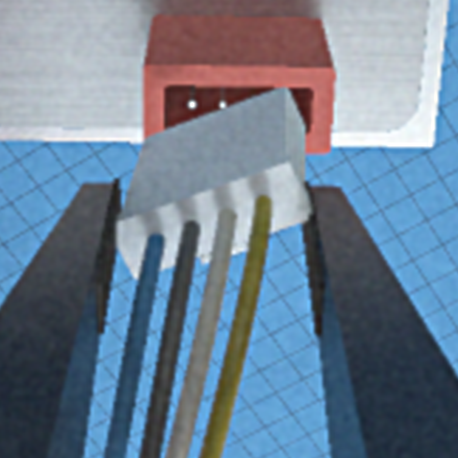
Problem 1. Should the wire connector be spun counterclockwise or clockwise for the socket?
Clockwise

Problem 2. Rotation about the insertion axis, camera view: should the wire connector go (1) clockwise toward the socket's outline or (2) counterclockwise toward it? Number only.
1

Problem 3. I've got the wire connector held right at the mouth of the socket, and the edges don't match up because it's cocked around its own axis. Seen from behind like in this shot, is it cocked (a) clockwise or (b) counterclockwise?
b

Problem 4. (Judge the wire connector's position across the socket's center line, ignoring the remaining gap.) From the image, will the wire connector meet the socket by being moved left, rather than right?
No

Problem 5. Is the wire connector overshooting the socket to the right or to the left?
left

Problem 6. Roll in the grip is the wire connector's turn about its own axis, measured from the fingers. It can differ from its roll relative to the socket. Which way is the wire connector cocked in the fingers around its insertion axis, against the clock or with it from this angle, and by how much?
Against the clock, 25°

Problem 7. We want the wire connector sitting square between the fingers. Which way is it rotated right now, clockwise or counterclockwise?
Right now it's rotated counterclockwise, by 25°.

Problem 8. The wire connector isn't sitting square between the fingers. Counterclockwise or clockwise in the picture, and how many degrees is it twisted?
Counterclockwise, 25°

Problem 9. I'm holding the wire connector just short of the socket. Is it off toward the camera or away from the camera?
It's off toward the camera.

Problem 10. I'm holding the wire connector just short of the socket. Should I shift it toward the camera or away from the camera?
I should shift it away from the camera.

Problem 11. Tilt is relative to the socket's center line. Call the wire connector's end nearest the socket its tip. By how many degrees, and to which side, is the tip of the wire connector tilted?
4° to the right

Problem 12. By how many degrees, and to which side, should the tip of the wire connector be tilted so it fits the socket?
4° to the left

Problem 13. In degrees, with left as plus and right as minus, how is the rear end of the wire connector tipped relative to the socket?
+4°
